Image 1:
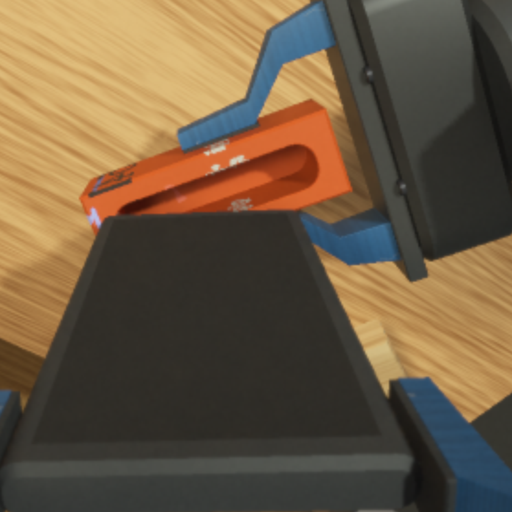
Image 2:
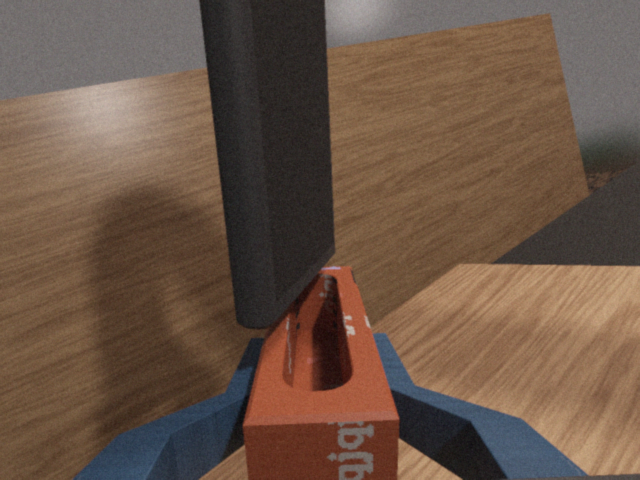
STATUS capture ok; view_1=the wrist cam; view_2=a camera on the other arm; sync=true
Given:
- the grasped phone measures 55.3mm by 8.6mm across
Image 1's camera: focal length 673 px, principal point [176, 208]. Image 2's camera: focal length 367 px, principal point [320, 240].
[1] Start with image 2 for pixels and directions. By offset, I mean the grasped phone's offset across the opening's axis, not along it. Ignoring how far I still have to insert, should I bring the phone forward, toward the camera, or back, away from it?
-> I should bring it forward.
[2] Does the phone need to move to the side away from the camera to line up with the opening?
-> No
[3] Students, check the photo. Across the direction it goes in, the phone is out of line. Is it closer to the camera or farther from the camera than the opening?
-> Farther
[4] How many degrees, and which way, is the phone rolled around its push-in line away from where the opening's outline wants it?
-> 18° clockwise.
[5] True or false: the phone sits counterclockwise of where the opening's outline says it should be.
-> False.
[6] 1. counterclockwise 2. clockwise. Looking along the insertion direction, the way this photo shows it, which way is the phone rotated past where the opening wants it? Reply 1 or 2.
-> 2
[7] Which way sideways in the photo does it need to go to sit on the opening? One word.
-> right
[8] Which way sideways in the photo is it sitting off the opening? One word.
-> left
